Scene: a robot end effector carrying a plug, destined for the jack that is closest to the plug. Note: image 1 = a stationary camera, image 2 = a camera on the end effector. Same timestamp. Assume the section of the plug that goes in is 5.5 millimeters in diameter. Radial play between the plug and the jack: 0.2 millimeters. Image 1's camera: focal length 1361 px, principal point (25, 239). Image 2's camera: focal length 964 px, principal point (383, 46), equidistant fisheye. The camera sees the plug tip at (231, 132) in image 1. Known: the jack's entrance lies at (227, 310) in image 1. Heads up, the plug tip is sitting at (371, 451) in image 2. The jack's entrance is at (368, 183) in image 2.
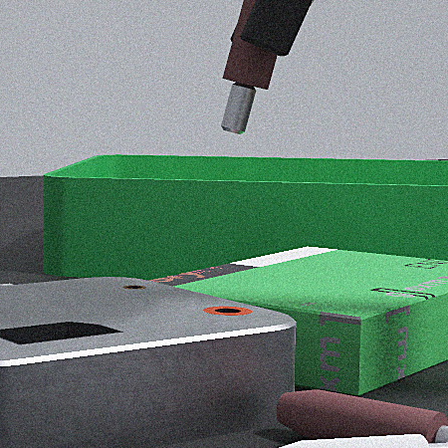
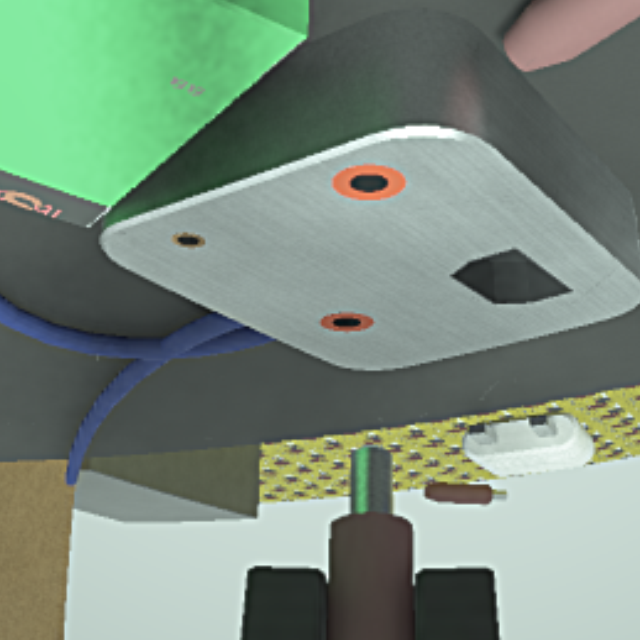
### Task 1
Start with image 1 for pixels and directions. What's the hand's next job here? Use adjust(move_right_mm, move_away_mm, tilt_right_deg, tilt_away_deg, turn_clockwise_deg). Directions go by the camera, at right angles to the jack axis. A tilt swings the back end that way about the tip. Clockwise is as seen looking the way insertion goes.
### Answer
adjust(-0.1, 0.0, -14, -2, 0)
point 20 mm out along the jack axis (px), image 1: (229, 222)
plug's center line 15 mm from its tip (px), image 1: (249, 66)
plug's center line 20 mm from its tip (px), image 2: (370, 594)
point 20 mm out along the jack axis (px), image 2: (370, 309)
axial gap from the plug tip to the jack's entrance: 40 mm
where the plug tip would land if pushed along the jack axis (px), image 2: (369, 182)
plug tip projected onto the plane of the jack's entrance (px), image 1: (228, 310)
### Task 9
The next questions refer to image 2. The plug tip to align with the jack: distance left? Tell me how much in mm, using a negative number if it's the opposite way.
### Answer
0
